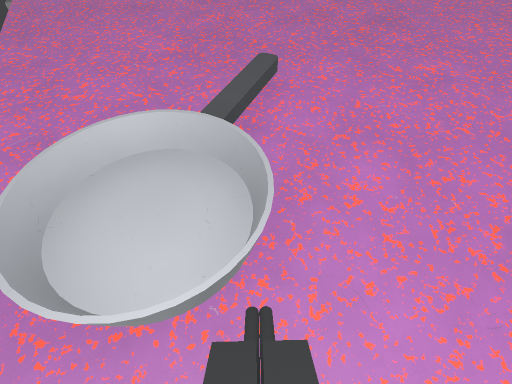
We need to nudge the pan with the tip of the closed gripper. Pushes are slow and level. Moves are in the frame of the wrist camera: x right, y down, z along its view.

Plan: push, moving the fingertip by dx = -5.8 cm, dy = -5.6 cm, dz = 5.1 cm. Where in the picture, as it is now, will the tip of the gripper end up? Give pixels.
[169, 206]

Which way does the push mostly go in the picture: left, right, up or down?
up

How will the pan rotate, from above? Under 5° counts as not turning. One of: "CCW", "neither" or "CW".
neither
